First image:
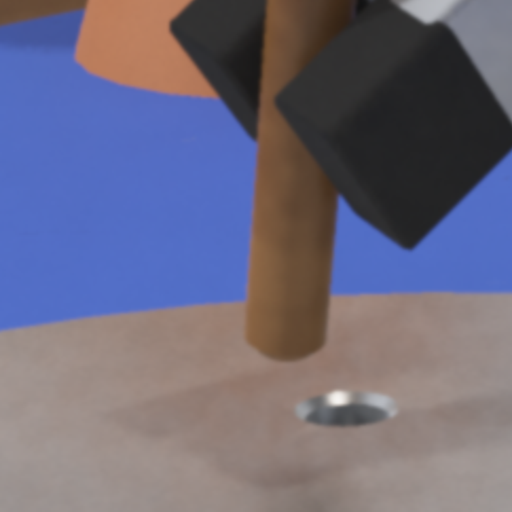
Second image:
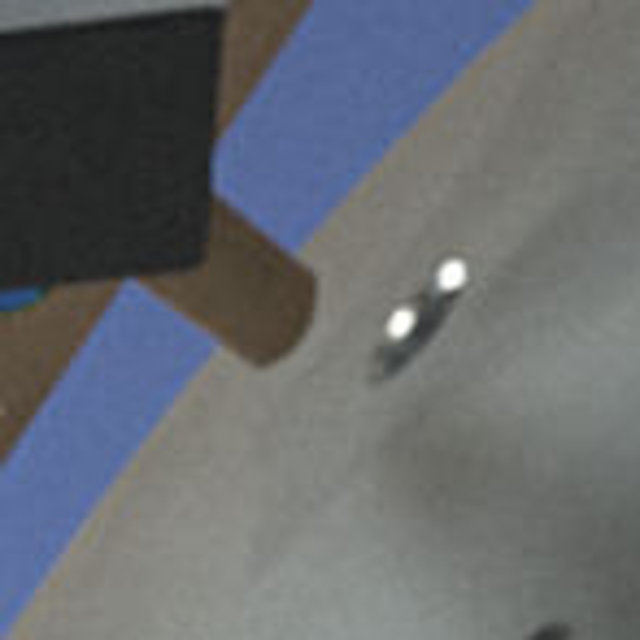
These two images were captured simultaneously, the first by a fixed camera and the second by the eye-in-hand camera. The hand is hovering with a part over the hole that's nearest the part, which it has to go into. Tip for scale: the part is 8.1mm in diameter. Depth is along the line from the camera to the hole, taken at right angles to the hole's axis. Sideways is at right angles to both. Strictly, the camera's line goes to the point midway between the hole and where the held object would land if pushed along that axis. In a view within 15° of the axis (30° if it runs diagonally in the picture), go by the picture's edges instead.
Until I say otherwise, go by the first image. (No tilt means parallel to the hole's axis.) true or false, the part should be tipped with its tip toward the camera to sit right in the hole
true
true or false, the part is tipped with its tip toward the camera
false
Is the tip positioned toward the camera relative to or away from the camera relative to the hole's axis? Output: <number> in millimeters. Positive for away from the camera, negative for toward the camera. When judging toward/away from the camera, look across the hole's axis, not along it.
-2.7
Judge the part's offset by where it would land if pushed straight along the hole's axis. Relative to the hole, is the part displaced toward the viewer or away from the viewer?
Toward the viewer
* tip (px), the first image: (284, 347)
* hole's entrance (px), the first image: (347, 409)
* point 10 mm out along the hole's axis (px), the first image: (342, 313)
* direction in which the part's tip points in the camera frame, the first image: [-0.13, 0.85, 0.50]
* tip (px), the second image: (292, 328)
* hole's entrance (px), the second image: (413, 326)
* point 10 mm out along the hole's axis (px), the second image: (328, 244)
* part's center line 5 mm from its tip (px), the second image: (249, 295)
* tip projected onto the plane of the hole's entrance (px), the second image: (354, 386)
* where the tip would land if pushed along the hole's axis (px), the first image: (288, 420)
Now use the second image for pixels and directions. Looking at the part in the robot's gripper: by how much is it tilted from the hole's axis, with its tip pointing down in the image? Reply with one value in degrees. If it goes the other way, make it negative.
-4
